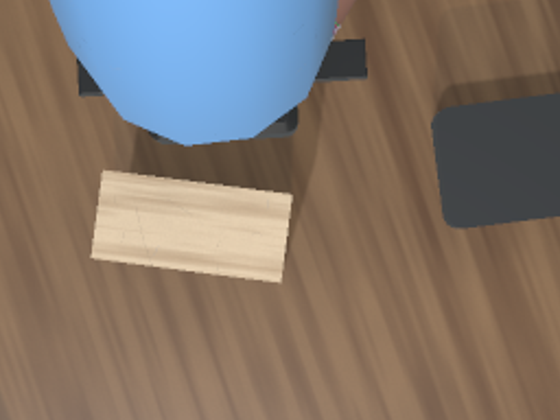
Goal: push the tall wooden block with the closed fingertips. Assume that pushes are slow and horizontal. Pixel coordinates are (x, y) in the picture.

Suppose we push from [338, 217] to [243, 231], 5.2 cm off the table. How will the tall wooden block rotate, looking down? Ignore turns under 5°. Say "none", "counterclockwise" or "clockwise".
none
